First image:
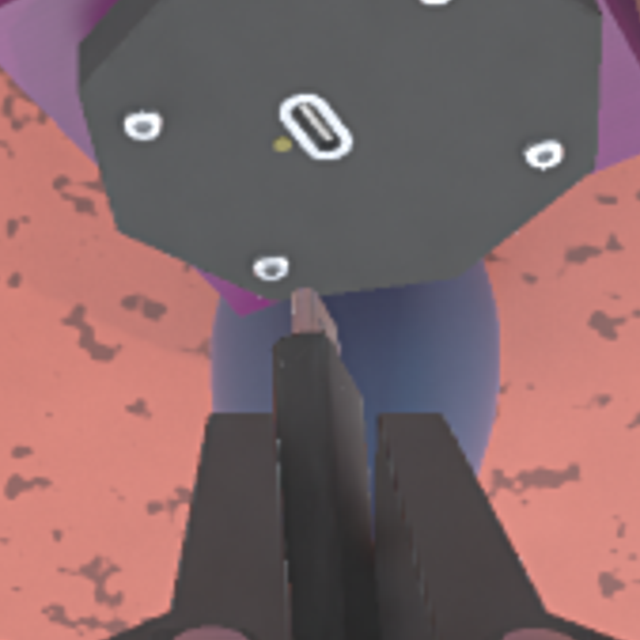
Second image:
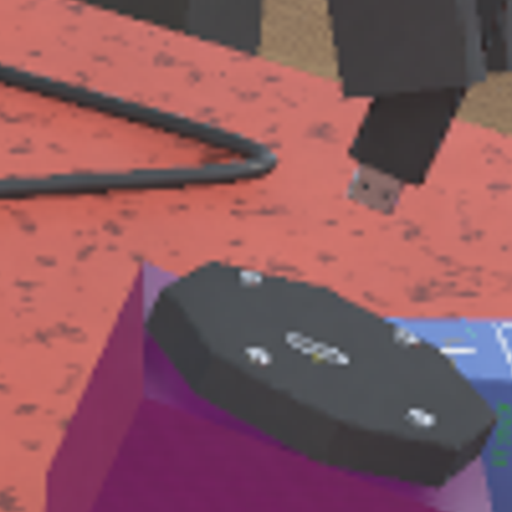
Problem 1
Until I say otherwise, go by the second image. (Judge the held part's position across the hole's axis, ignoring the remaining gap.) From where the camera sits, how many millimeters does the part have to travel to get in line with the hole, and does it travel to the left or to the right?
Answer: 2.7 mm, to the right
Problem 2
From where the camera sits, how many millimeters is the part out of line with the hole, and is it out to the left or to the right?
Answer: 2.7 mm, to the left
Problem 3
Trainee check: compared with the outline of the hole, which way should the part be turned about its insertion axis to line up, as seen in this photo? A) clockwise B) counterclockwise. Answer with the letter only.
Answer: B
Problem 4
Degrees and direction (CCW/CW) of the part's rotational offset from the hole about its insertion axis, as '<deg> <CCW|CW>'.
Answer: 9 CW
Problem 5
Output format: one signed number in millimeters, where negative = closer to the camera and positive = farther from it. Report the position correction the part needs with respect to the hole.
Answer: 2.2
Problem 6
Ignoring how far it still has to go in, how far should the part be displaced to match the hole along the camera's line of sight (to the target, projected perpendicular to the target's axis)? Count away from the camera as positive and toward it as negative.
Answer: +2.2 mm
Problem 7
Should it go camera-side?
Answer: No.
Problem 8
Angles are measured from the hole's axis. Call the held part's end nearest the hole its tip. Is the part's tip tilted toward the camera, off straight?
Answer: No.
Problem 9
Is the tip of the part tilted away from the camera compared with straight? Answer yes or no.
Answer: yes
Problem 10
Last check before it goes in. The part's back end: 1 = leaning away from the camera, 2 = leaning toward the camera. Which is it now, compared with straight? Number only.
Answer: 2
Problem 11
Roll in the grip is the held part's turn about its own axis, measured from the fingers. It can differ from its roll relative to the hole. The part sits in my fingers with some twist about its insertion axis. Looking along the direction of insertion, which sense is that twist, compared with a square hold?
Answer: Counterclockwise
